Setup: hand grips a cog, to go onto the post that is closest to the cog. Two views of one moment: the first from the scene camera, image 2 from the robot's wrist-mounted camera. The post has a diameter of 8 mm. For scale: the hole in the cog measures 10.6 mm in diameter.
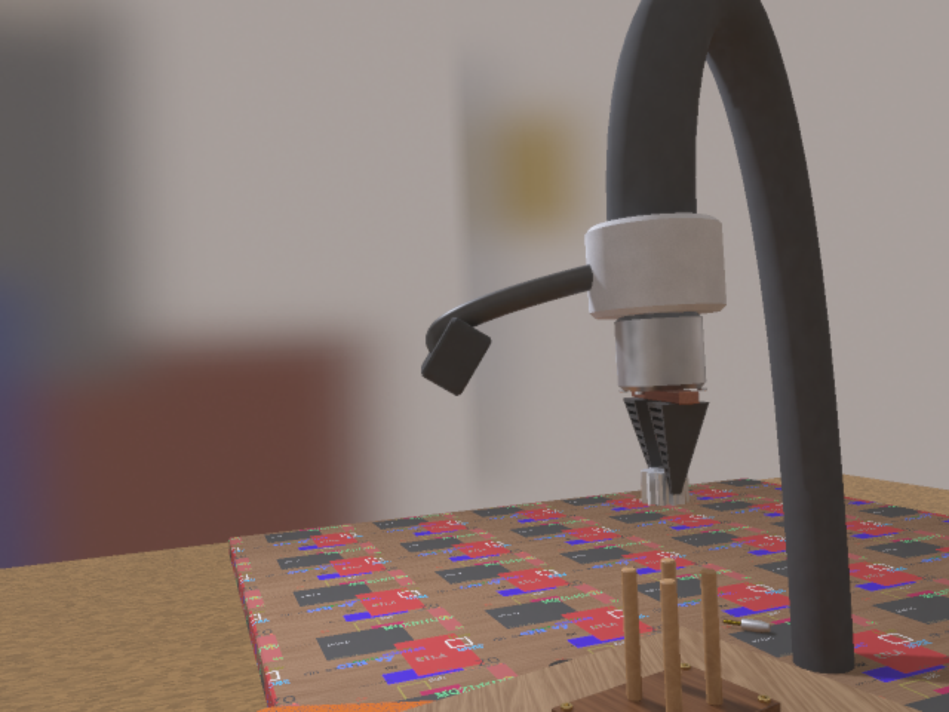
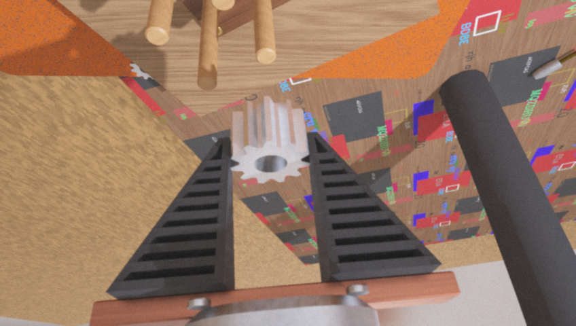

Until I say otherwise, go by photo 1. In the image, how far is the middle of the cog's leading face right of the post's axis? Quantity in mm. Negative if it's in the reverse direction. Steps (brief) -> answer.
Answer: Leading end at (665, 501), post at (668, 559)
Gap along the axis ≈ 31.3 mm
Pushed straight on, it lands at (668, 560)
Its miss has a component of 0.0 px right
Scale that way ≈ 1.9 px/mm
Offset = 0.0 / 1.9 = 0.0 mm
So: 0.0
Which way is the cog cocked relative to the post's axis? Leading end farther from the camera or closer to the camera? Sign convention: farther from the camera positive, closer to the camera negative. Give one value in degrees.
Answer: 0
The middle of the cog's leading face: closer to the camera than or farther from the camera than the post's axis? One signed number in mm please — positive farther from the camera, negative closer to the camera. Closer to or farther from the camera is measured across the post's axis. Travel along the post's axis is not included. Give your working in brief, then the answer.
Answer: Photo 1: leading end at (665, 501), post at (668, 559)
Photo 2: leading end at (267, 121), post at (265, 57)
Let g be the gap along the axis, d the offset away from photo 1's camera, and s the offset to the right in photo 1
s ≈ 0.0 mm
In photo 1 it looks 30.1 mm out along the axis: 0.97 g + 0.25 d = 30.1
In photo 2 it looks -0.9 mm across the axis (right is positive): 0.96 d - 0.29 s = -0.9
Solving: g = 31.3 mm, d = -0.9 mm
So: -0.9
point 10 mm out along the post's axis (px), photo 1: (667, 540)
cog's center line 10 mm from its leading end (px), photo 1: (664, 483)
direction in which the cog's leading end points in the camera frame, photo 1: [0.04, 1.00, -0.02]
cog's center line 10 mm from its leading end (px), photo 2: (269, 145)
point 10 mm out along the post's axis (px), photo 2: (267, 76)
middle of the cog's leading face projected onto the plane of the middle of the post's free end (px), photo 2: (263, 57)
